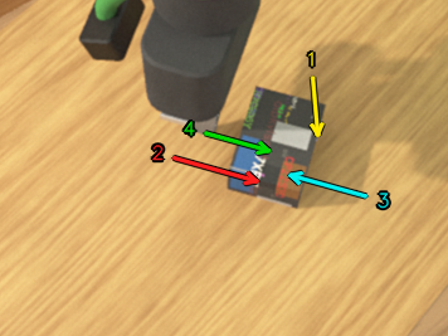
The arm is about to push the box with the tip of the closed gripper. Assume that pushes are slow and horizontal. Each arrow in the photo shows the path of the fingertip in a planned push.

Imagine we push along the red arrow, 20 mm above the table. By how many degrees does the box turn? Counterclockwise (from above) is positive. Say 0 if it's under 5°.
28
